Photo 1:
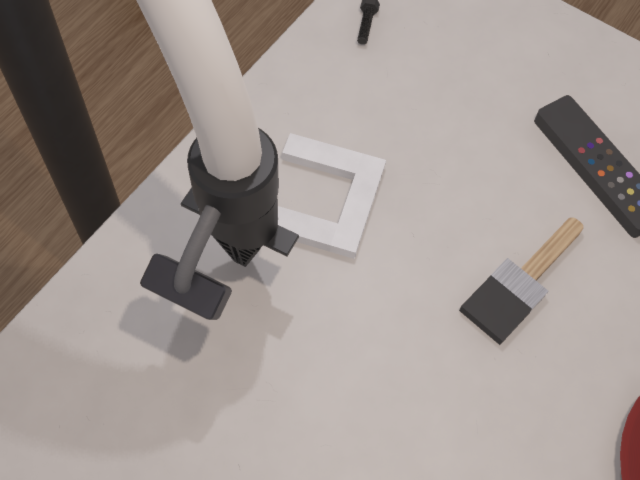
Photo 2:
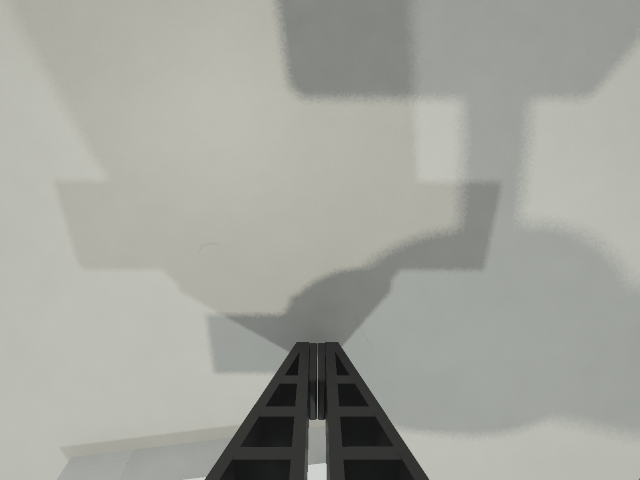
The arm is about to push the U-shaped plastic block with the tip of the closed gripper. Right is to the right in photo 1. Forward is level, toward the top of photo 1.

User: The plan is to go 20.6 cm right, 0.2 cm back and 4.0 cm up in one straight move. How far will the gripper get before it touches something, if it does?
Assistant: All the way
